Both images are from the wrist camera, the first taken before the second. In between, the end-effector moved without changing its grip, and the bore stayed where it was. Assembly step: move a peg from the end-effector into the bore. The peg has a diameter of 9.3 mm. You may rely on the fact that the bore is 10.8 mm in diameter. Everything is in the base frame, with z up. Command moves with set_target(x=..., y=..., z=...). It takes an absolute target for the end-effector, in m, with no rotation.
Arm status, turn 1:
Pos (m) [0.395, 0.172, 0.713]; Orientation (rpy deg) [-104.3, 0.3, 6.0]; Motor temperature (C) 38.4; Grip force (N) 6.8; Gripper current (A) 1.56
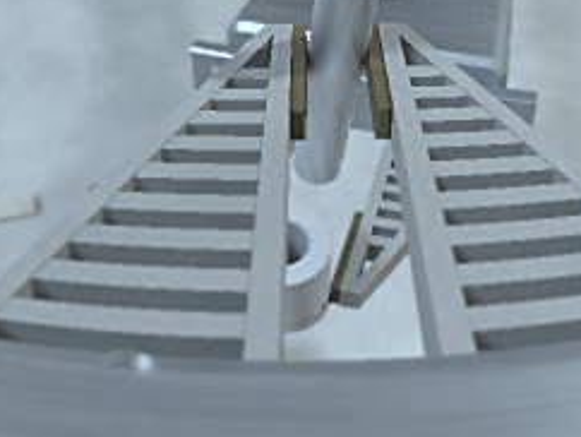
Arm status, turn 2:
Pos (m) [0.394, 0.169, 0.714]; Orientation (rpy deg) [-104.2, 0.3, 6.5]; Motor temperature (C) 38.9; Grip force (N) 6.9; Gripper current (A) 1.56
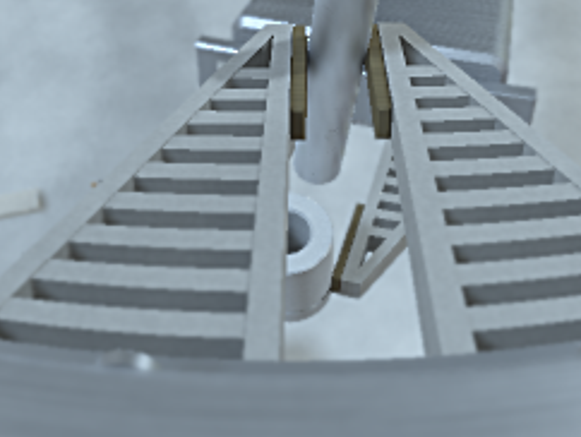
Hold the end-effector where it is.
set_target(x=0.394, y=0.169, z=0.714)
